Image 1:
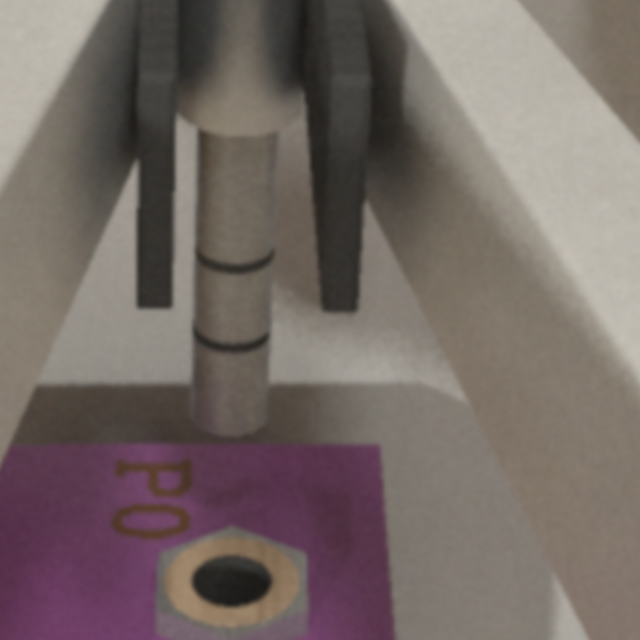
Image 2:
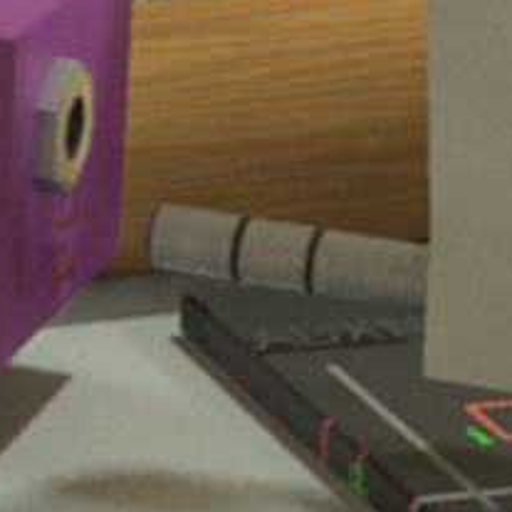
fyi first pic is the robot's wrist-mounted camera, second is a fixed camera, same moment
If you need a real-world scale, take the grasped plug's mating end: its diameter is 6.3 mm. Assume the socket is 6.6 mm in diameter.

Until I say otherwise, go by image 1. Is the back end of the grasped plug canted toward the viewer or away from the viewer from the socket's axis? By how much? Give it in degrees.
0 degrees
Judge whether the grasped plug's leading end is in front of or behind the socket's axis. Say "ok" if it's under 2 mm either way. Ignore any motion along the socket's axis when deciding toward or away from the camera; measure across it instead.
Behind
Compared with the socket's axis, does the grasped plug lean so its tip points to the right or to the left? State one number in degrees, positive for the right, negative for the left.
-2
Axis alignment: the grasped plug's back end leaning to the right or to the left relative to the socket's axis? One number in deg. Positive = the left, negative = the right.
-2
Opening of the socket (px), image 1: (231, 581)
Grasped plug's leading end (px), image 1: (228, 422)
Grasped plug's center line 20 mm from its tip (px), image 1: (235, 215)
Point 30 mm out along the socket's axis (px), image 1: (226, 265)
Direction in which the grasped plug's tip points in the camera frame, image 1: [-0.01, 0.90, 0.45]
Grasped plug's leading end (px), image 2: (152, 233)
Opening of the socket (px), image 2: (74, 128)
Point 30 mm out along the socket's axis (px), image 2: (372, 170)
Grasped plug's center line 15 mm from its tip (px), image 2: (298, 257)
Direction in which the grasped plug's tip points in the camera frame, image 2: [-0.93, -0.16, 0.34]
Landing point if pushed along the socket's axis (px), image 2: (70, 221)
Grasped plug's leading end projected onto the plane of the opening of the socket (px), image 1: (230, 505)
